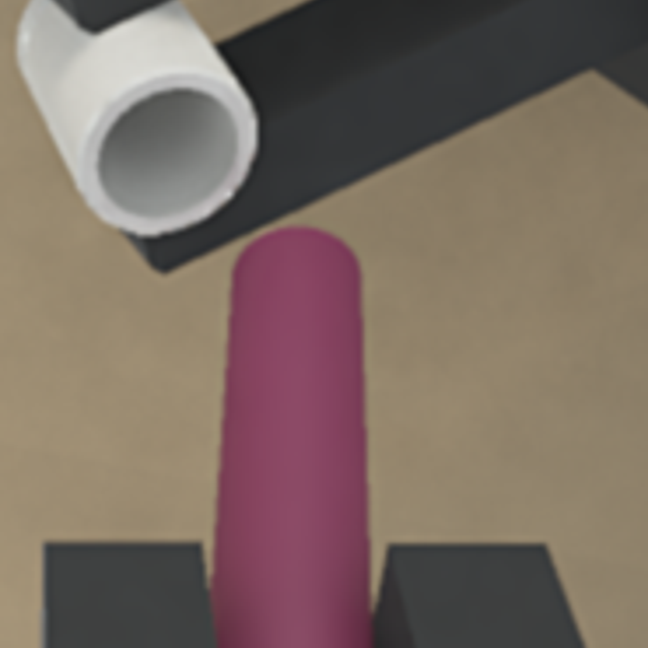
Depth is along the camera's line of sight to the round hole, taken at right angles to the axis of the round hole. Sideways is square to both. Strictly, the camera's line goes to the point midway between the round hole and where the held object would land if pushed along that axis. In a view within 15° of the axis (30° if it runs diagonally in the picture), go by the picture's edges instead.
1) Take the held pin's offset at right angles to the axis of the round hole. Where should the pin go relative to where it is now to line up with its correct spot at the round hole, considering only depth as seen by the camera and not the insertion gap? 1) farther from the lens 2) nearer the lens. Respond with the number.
2
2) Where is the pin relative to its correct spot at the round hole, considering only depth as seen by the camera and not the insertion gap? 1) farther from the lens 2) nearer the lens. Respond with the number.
1
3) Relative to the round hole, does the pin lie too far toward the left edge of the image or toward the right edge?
It lies too far toward the right edge.
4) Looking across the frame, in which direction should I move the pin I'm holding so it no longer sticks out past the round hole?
To the left.
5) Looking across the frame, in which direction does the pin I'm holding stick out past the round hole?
To the right.
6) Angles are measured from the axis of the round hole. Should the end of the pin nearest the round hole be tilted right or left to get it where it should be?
left
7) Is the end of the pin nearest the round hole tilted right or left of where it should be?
right
